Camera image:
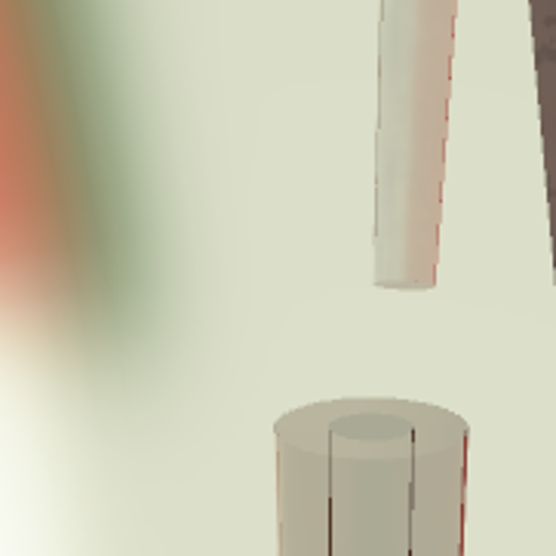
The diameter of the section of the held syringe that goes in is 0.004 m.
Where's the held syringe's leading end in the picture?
(403, 285)

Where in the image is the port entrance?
(371, 426)

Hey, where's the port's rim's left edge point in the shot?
(328, 426)

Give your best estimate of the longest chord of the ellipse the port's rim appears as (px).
85

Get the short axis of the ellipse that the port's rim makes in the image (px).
27

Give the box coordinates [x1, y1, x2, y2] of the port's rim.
[328, 413, 413, 440]

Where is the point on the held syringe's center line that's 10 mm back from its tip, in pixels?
(414, 72)

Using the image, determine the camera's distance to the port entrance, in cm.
9.6 cm

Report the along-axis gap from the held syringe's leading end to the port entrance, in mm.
8

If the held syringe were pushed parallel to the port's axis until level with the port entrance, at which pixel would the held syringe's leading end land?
(400, 439)

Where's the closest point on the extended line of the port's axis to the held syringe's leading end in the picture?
(372, 275)

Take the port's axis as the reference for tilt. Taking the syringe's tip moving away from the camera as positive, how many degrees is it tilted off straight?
-21°

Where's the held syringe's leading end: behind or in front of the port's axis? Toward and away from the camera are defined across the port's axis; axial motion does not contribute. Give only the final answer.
In front

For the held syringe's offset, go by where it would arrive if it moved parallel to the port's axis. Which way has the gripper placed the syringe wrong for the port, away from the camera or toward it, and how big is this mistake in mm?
Toward the camera, 2 mm.

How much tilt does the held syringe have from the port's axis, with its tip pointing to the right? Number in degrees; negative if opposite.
-2

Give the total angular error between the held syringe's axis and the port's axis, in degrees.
21
